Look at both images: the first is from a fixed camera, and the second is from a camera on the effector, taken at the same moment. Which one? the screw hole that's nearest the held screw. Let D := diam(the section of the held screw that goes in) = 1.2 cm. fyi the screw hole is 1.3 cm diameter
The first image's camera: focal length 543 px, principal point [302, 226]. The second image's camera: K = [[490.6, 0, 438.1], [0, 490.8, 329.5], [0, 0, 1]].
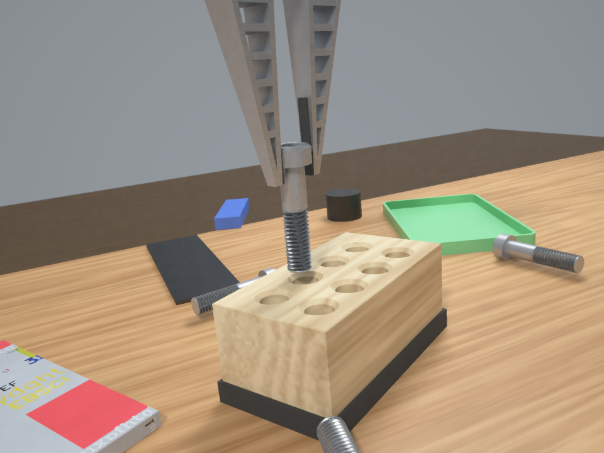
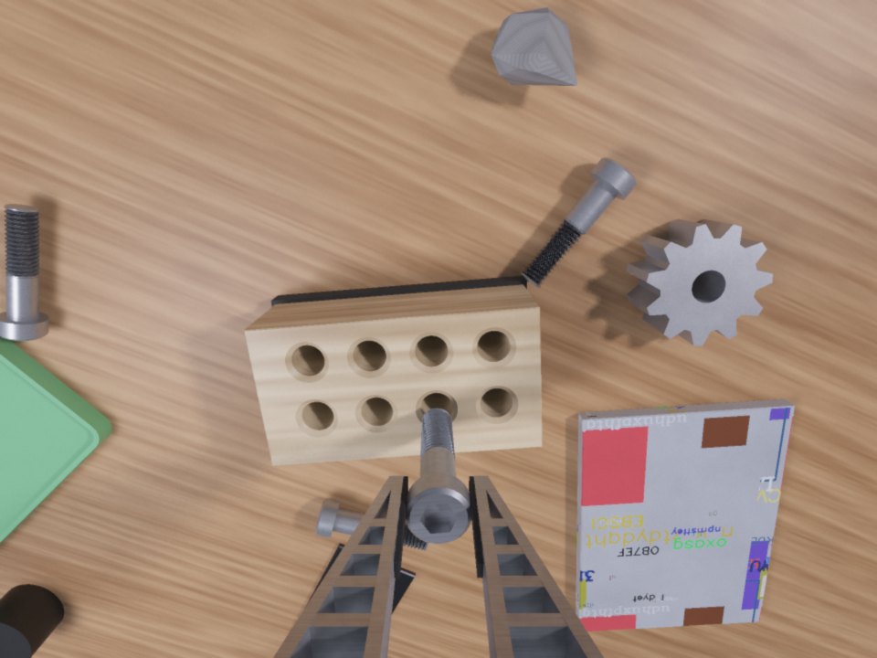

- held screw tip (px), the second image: [436, 421]

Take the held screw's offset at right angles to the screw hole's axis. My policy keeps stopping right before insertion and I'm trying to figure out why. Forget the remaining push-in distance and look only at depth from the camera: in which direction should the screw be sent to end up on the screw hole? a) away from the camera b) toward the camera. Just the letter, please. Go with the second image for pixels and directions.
b

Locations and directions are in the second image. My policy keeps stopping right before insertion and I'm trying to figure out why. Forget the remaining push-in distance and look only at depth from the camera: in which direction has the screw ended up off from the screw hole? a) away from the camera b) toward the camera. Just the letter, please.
a
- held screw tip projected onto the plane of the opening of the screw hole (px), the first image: [300, 276]
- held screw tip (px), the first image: [299, 268]
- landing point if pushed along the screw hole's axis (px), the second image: [436, 416]
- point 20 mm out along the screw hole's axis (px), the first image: [301, 237]
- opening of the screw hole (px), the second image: [436, 409]
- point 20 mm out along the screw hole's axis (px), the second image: [436, 435]

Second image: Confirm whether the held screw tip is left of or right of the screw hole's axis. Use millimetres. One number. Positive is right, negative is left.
0.1
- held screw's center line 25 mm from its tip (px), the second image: [437, 454]

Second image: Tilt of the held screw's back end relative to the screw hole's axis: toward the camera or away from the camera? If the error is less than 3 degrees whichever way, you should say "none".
none
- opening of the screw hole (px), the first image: [305, 277]

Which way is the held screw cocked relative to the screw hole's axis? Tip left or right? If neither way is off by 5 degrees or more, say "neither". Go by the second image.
neither
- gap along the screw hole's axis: 4.0 mm

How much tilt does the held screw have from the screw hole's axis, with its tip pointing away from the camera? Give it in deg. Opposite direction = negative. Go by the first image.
2
